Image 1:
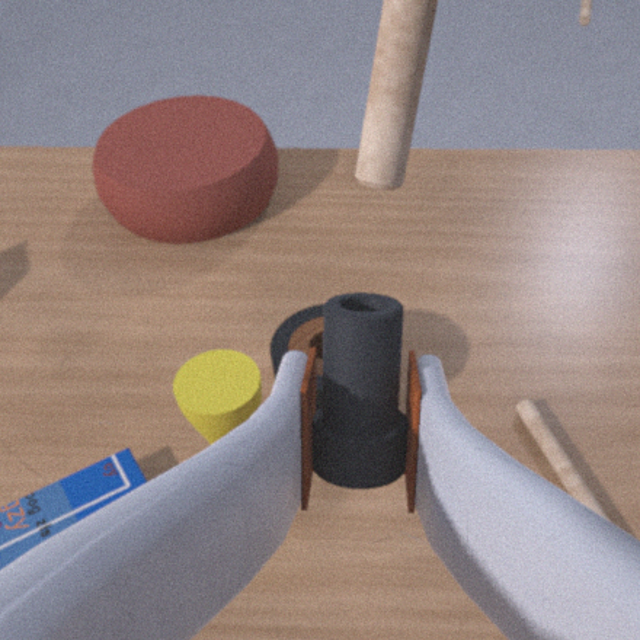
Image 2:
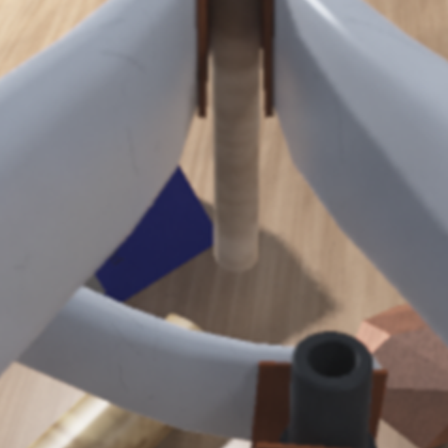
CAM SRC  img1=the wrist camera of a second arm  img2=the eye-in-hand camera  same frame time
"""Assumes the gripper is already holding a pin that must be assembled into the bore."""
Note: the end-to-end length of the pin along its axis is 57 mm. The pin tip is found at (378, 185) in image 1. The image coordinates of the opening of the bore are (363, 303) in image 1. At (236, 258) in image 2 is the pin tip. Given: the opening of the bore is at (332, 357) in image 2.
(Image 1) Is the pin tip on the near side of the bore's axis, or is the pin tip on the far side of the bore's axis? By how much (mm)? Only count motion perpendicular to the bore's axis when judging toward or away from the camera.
near side, 12 mm
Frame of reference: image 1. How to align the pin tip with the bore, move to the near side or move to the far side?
far side
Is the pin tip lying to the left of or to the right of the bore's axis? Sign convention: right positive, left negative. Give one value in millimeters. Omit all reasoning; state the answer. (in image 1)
+1
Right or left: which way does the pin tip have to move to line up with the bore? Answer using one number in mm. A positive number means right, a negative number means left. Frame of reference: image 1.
-1
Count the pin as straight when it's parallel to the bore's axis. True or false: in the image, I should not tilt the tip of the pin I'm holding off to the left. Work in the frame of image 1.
True
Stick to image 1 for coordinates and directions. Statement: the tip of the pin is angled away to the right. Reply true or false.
false
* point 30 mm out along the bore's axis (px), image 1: (371, 45)
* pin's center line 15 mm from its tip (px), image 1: (405, 29)
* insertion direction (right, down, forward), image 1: [-0.03, 0.89, 0.45]
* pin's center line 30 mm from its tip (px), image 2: (235, 62)
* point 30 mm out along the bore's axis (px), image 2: (342, 164)
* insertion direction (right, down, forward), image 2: [0.00, 0.87, 0.49]
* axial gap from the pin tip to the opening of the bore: 17 mm
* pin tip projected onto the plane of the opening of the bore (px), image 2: (237, 362)
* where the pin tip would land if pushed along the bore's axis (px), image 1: (373, 335)
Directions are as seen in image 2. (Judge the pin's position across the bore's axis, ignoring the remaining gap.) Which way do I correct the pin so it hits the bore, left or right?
right
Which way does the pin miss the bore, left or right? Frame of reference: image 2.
left
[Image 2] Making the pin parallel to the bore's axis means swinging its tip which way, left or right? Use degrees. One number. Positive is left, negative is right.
0
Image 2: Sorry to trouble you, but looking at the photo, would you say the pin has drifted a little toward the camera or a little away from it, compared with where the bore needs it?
toward
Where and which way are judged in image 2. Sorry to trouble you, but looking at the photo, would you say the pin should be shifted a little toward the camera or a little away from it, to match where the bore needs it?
away
